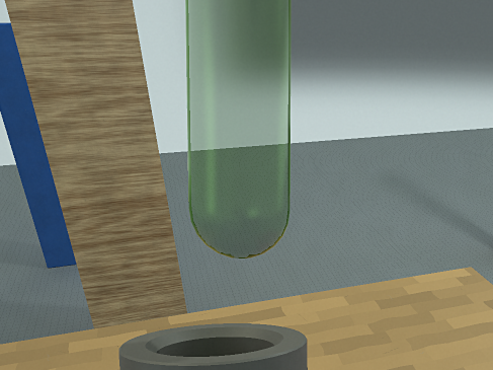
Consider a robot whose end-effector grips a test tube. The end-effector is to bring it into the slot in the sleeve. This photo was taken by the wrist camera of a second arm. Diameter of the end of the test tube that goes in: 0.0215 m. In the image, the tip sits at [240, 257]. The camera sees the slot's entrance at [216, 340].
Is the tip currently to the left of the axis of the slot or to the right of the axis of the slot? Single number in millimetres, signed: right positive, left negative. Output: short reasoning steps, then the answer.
Tip at [240, 257], slot at [216, 340]
Gap along the axis ≈ 17.9 mm
Pushed straight in, it lands at [243, 336]
Its miss has a component of 27.0 px right
Scale that way ≈ 4.64 px/mm
Offset = 27.0 / 4.64 = 5.8 mm
Answer: 5.8

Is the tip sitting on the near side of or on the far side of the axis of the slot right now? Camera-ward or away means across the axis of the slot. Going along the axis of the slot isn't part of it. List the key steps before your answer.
Tip at [240, 257], slot at [216, 340]
Gap along the axis ≈ 17.9 mm
Pushed straight in, it lands at [243, 336]
Its miss has a component of 1.8 px to the far side
Scale that way ≈ 0.95 px/mm
Offset = 1.8 / 0.95 = 1.9 mm
Answer: far side

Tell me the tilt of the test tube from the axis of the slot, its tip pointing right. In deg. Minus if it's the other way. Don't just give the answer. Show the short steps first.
Tip at [240, 257]
50 mm back along its center line: [239, 19]
If it were straight, that would be at [232, 16]
The difference has a component of 7.5 px right
At about 4.95 px/mm, that's 7.5 / 4.95 = 1.5 mm
Its rear end leans asin(1.5 / 50) = 2° that way, so its tip points left
Answer: -2

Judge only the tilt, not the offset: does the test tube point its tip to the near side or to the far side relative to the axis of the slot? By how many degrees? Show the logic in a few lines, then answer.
If it were straight, the test tube would be seen about 86° from end-on
It's seen about 87° from end-on
Its rear end leans 87 - 86 = 1° to the far side, so its tip points to the near side
Answer: 1 degree to the near side

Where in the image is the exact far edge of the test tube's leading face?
[240, 257]

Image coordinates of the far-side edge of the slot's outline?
[217, 329]

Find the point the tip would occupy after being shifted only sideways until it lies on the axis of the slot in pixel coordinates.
[213, 258]
